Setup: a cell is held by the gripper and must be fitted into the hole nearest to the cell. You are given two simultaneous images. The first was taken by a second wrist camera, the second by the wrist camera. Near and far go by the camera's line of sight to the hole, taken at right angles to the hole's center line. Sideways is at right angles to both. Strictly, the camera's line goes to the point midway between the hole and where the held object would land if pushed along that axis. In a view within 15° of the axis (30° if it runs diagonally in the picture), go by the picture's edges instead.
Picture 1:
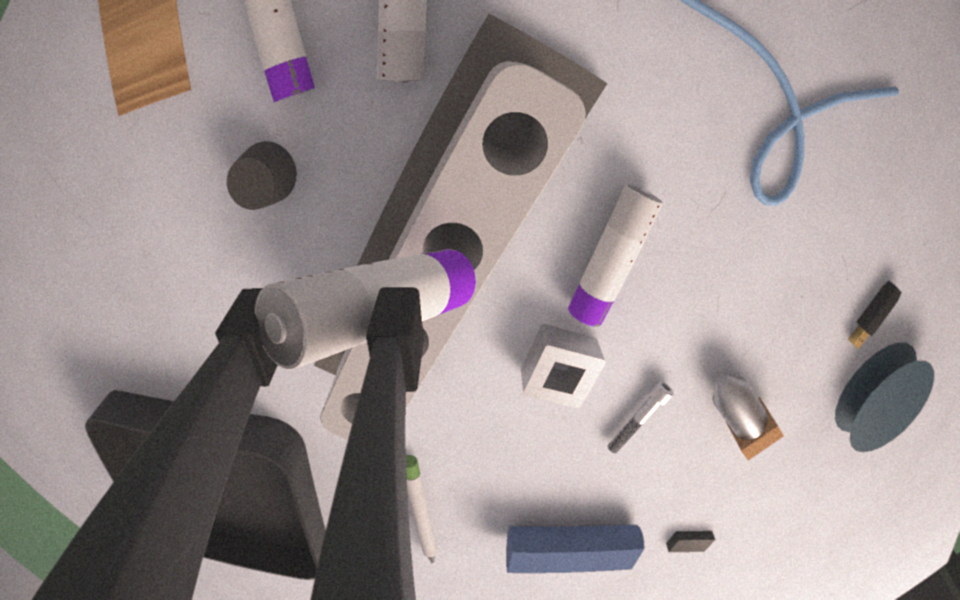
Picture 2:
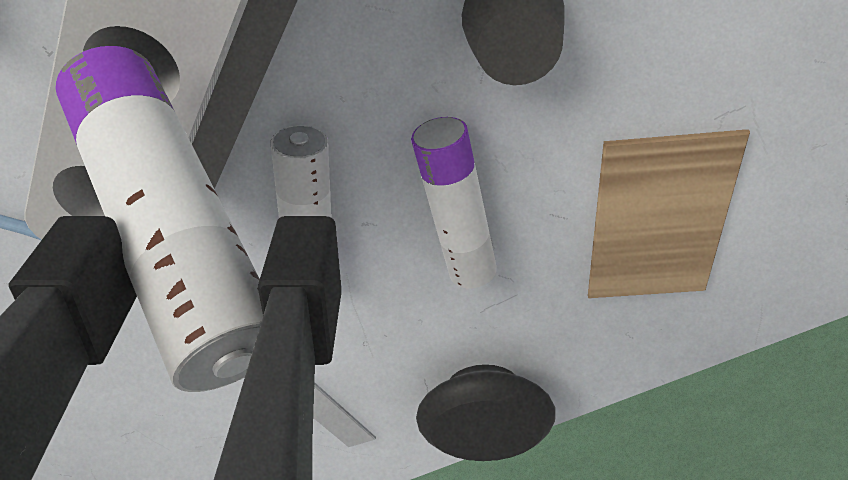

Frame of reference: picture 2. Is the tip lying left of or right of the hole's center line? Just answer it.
Left

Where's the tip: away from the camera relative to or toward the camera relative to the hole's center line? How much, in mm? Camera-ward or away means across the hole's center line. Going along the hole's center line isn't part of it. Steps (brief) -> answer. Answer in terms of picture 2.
Picture 2: tip at [106, 83], hole at [131, 70]
Picture 1: tip at [450, 278], hole at [452, 251]
Let g be the gap along the axis, d the offset away from picture 2's camera, and s the offset to the right in picture 2
s ≈ -2.6 mm
In picture 2 it looks 4.7 mm out along the axis: 0.59 g + 0.8 d + 0.01 s = 4.7
In picture 1 it looks 8.5 mm out along the axis: 0.4 g - 0.77 d - 0.5 s = 8.5
Solving: g = 12.1 mm, d = -3.0 mm
=> Toward, 3.0 mm
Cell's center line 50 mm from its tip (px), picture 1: [330, 312]
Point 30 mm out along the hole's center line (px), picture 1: [447, 294]
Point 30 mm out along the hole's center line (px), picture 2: [80, 154]
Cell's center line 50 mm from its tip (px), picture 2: [197, 283]
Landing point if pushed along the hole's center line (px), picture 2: [126, 53]
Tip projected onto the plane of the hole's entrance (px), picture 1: [452, 262]

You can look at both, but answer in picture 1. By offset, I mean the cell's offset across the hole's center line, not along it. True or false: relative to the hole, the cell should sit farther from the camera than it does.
False
